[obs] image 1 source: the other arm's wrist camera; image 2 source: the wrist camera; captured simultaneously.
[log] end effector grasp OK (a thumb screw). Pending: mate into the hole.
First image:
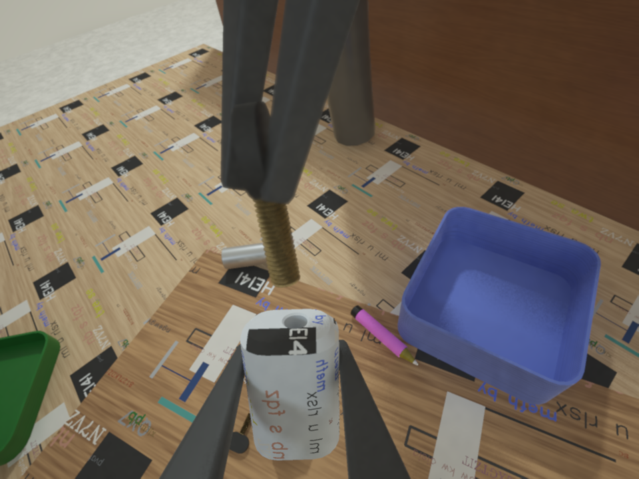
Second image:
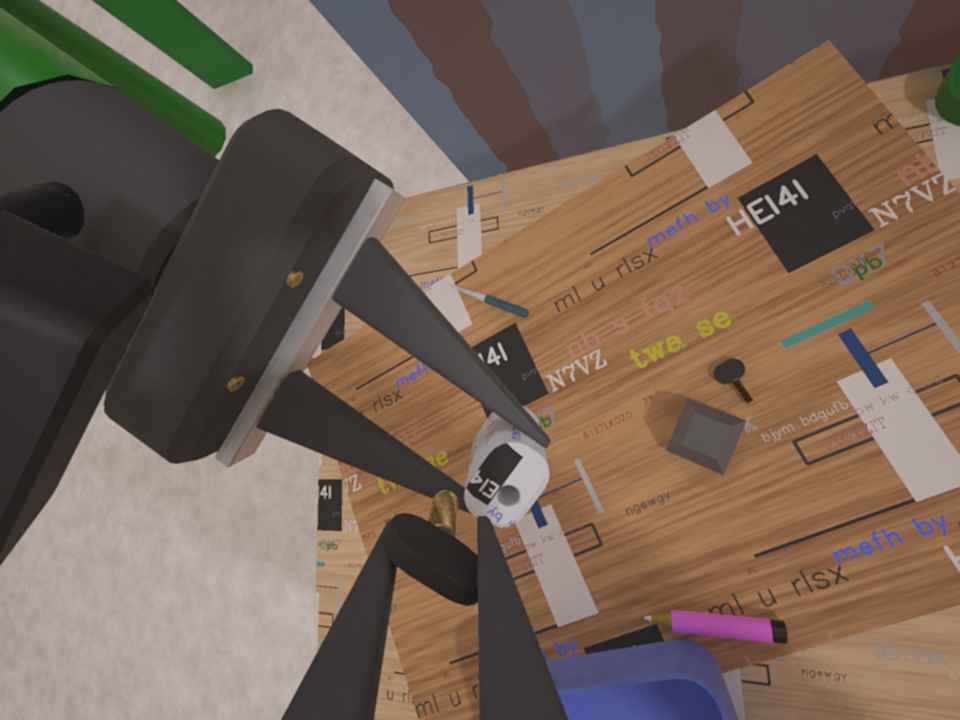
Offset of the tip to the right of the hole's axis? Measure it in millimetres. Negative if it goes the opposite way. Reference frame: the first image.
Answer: -1.6
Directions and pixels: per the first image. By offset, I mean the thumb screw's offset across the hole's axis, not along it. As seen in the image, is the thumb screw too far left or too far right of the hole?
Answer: Too far left
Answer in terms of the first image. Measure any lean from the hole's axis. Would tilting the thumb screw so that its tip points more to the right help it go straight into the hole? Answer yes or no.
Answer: no
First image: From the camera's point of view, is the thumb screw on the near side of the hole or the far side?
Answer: The near side.
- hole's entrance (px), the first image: [295, 320]
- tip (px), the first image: [286, 280]
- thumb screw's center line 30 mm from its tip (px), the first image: [253, 122]
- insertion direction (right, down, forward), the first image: [0.03, 0.93, 0.37]
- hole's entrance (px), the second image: [508, 496]
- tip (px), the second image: [445, 502]
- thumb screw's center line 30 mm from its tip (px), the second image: [434, 569]
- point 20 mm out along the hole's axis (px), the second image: [508, 536]
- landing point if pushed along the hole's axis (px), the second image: [454, 463]
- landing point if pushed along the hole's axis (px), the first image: [292, 367]
